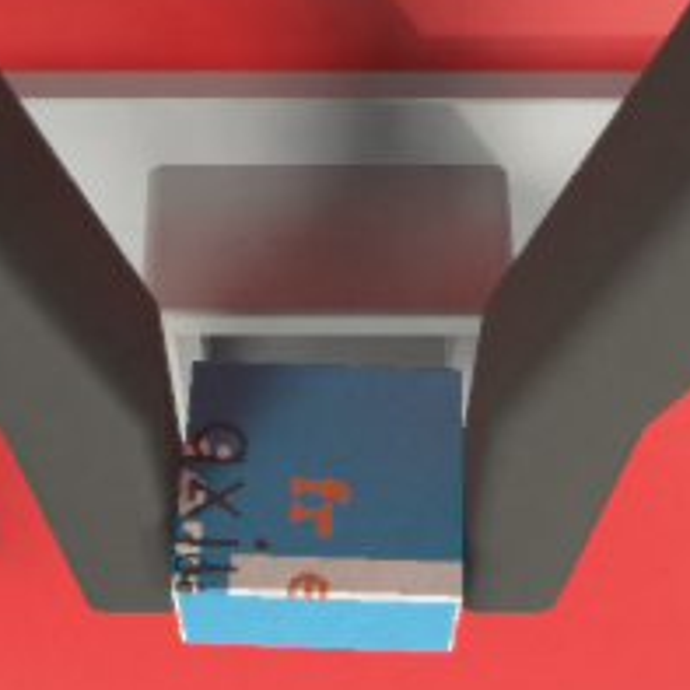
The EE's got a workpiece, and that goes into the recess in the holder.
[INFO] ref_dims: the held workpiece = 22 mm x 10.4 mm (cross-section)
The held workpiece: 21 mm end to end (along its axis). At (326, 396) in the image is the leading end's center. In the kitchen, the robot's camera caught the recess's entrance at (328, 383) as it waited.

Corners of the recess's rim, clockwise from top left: (197, 346), (459, 346), (448, 417), (206, 417)
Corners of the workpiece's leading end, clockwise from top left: (192, 357), (461, 366), (451, 431), (201, 423)
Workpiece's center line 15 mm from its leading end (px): (319, 554)
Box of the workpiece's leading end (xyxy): [192, 357, 461, 431]
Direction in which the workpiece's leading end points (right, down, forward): [0.04, -0.89, 0.45]
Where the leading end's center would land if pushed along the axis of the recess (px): (326, 306)
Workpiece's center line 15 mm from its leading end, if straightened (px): (327, 554)
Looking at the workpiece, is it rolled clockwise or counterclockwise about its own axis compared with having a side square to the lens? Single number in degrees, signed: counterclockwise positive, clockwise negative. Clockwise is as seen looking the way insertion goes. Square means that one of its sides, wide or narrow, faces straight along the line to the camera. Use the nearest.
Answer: 1
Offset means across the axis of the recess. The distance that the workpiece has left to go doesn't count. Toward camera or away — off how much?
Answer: 12 mm toward the camera.
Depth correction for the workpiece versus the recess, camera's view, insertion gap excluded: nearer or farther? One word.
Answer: farther
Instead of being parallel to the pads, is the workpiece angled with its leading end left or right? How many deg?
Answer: 2° right
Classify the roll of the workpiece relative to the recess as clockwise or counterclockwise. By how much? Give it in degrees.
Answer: 0°
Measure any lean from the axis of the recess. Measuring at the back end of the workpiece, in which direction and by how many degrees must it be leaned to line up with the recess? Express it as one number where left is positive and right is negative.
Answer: -2°
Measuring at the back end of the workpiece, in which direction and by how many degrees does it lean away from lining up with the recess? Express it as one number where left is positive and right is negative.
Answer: +2°
